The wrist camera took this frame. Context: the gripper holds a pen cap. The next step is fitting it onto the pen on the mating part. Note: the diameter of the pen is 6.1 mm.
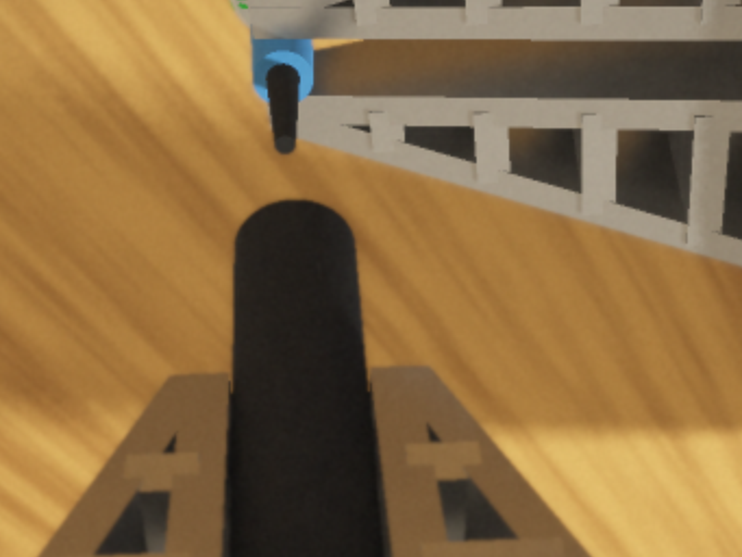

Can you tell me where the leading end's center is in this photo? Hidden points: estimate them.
(294, 247)
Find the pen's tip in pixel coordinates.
(285, 145)
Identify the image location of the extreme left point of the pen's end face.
(274, 145)
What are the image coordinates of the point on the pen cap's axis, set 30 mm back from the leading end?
(306, 551)
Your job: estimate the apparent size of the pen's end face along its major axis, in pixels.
22 px
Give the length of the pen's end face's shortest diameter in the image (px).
19 px
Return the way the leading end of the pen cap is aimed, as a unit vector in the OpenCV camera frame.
[-0.04, -0.70, 0.71]
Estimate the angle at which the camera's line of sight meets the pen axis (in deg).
32 degrees
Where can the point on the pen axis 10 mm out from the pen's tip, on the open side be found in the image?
(287, 215)
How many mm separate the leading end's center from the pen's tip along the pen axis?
16.0 mm
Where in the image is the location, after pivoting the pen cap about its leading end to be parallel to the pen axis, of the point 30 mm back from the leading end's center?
(306, 551)
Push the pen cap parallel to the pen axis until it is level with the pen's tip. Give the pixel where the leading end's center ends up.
(290, 131)
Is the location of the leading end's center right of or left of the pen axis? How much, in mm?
Right, 0.5 mm
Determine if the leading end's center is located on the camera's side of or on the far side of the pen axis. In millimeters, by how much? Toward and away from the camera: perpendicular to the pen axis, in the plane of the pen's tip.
Camera's side, 1.3 mm
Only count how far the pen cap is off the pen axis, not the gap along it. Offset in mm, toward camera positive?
1.3 mm
